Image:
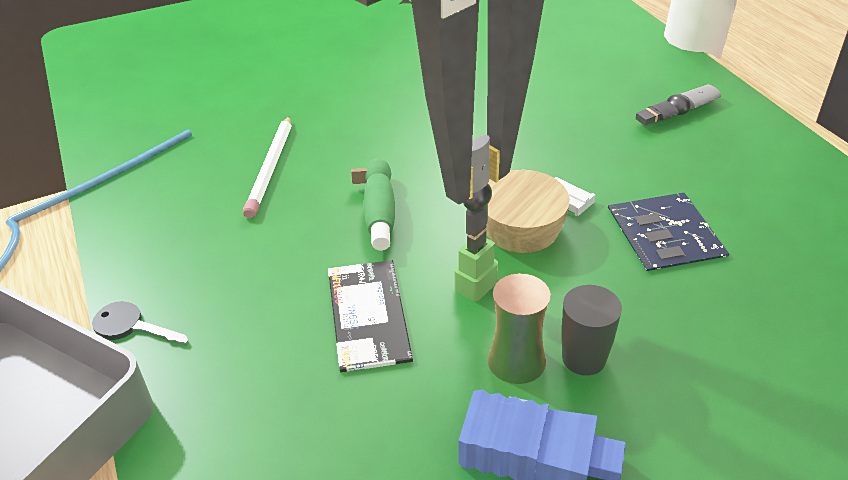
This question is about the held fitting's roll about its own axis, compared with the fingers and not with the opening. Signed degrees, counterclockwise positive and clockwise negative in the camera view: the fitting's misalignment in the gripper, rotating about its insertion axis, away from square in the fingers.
7°
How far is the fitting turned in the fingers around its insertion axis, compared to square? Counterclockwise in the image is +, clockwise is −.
7°
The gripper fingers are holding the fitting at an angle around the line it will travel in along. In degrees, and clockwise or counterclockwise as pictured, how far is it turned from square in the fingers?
7 degrees, counterclockwise
